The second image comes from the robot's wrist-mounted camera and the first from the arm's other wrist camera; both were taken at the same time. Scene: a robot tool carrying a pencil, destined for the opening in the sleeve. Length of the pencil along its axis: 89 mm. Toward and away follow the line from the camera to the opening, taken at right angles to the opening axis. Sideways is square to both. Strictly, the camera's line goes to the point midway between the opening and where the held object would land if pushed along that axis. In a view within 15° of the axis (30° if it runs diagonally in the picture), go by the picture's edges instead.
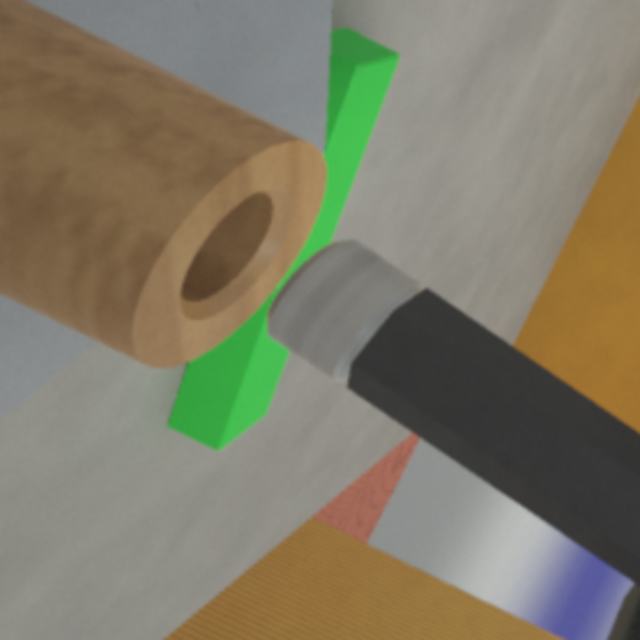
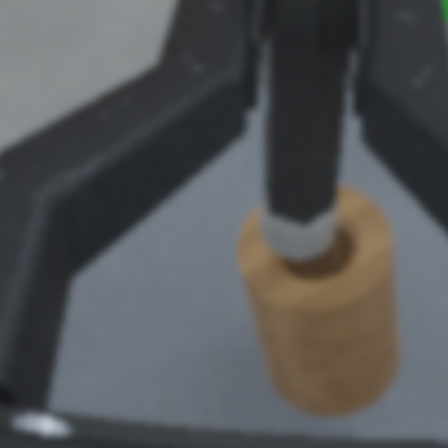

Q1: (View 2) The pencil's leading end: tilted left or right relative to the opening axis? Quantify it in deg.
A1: 8° left
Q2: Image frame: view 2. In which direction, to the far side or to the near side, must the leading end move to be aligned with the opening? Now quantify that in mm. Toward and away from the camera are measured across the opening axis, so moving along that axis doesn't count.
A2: 2.8 mm to the far side
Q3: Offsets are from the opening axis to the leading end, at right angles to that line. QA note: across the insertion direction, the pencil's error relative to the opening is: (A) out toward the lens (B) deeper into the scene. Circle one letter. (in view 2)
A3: A
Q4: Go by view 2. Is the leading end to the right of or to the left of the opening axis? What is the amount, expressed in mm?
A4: 2.2 mm left
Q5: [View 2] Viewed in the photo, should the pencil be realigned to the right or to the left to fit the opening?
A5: Right
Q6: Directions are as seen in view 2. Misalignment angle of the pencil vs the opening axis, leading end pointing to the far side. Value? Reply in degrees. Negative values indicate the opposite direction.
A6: 2
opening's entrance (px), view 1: x=240, y=252
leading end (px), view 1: x=306, y=281
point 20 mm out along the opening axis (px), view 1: x=430, y=346
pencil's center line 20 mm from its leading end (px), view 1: x=486, y=404
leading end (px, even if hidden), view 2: x=297, y=230
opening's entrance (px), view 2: x=314, y=244
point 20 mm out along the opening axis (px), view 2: x=301, y=163
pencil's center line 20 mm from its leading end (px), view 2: x=302, y=146
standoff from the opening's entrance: 8.1 mm
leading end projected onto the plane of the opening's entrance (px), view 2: x=302, y=261
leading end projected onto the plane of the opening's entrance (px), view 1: x=226, y=242
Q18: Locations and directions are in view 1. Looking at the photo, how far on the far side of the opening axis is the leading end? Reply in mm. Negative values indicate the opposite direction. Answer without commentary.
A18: -3.6
